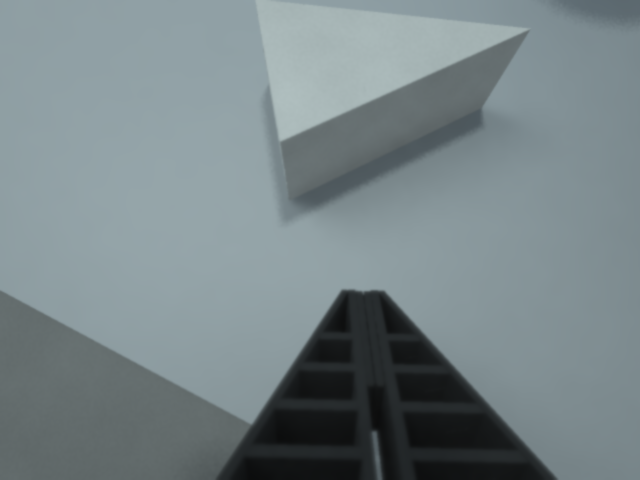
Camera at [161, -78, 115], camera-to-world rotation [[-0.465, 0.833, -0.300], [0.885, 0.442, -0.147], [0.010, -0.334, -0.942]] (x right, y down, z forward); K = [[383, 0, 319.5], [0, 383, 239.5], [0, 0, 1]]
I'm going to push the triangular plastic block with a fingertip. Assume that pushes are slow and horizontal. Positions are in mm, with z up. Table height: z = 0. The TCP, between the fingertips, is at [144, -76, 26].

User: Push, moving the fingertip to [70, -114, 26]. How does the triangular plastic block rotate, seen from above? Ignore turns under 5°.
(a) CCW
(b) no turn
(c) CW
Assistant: c

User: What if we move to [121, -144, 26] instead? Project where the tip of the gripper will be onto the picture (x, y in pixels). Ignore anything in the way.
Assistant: [173, 120]

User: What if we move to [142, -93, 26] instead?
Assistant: [298, 269]
